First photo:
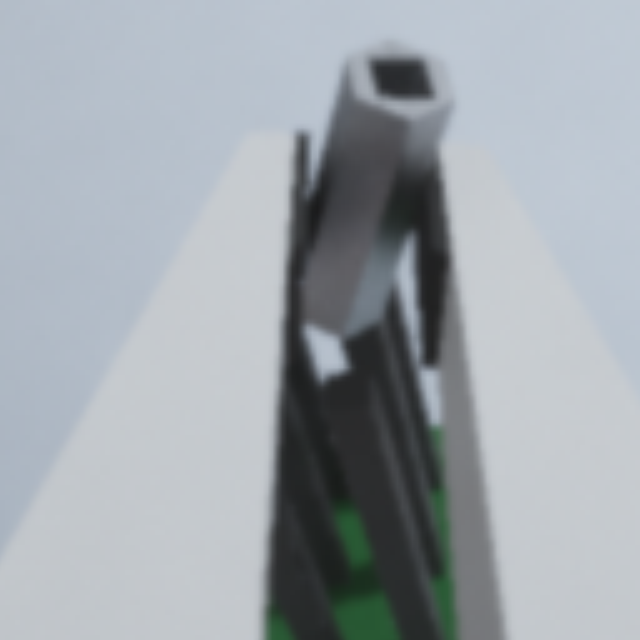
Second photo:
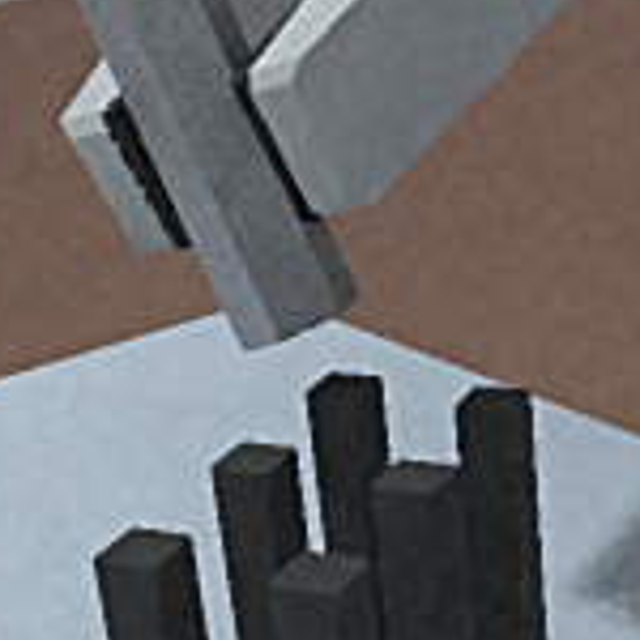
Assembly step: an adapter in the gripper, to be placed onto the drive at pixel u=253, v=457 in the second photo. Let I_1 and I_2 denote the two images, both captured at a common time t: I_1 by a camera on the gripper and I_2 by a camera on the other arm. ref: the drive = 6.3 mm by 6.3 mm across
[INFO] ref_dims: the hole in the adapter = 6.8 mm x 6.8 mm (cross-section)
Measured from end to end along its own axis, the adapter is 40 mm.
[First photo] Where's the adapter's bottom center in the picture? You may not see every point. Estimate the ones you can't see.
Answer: (333, 301)
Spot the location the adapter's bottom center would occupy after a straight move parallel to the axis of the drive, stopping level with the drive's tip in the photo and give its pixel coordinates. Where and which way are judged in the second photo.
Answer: (313, 411)
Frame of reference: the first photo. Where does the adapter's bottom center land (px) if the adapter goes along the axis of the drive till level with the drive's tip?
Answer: (345, 346)
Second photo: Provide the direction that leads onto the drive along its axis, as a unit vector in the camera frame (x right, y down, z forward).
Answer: [0.05, 0.91, 0.40]
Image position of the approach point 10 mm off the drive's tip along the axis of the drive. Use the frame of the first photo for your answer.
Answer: (336, 232)
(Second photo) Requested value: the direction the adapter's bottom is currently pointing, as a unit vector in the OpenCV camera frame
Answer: [0.38, 0.89, 0.23]
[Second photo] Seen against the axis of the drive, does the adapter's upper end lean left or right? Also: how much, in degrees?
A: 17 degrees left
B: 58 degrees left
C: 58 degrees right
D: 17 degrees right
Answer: A
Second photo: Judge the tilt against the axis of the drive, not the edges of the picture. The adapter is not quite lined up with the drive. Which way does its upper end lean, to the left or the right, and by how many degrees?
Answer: To the left, 17°
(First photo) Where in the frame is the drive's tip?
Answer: (349, 281)
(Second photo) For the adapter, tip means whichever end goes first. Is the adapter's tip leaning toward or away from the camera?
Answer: It's leaning toward the camera.
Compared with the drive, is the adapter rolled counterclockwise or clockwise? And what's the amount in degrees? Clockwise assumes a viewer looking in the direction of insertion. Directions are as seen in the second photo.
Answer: 11 degrees counterclockwise
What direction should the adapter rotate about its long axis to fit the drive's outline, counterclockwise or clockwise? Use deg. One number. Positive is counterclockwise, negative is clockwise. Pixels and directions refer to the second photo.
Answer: -11
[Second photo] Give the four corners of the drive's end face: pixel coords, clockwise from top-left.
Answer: (207, 467), (242, 441), (298, 447), (266, 474)
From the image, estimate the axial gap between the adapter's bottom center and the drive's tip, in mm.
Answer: 9.4
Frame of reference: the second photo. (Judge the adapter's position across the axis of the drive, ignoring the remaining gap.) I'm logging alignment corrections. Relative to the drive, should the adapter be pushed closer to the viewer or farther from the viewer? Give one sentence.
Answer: It should be pushed closer to the viewer.
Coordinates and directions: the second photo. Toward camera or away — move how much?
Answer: 9.6 mm toward the camera.
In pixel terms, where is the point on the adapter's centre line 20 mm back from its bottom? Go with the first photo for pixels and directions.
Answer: (364, 197)
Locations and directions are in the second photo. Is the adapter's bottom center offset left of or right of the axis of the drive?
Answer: right
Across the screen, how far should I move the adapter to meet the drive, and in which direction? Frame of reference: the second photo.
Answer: 6.4 mm to the left
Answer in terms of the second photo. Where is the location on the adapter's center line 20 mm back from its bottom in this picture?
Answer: (217, 138)
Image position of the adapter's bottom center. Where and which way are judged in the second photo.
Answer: (303, 325)
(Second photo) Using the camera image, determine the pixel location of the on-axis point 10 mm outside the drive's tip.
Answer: (240, 360)
